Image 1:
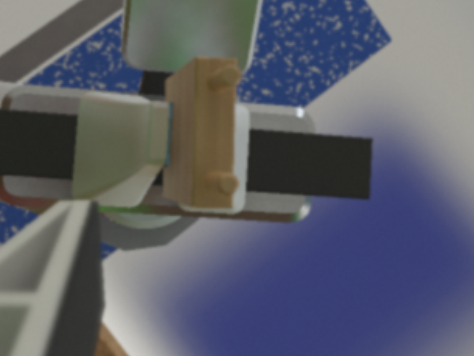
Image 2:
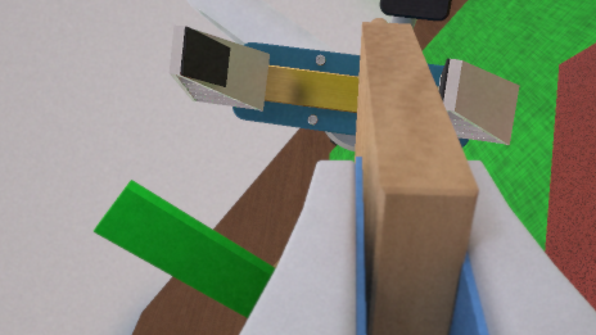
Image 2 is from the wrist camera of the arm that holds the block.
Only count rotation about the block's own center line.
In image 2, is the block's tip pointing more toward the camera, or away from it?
Away
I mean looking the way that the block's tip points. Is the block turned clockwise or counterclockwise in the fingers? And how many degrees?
Clockwise, 2.8°
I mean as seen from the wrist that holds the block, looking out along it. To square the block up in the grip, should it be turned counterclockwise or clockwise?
Counterclockwise
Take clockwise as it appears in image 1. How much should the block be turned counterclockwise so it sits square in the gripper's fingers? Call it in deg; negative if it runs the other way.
-2.8
